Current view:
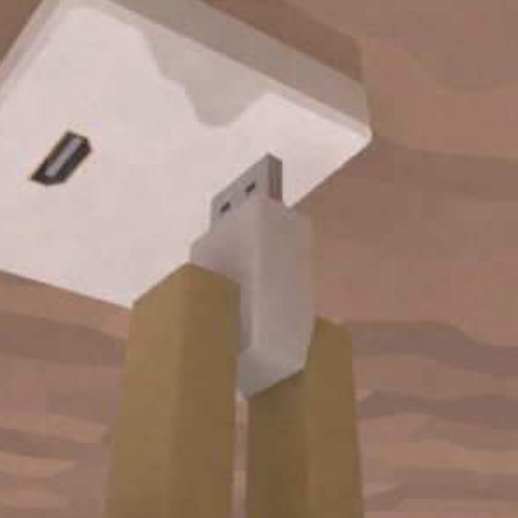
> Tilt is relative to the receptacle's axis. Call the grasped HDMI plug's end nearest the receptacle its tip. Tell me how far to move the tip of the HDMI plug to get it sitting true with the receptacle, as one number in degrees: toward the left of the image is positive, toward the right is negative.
2°
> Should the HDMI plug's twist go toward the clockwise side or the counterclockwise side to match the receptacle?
counterclockwise
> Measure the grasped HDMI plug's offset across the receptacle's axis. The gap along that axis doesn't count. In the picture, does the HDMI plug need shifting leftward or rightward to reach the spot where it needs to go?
It needs shifting leftward.
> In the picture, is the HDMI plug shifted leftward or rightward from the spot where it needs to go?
It's shifted rightward.
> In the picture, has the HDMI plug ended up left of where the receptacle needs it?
No
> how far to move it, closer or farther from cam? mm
farther, 8.7 mm
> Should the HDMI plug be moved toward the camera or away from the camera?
away from the camera
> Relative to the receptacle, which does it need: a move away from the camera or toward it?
away
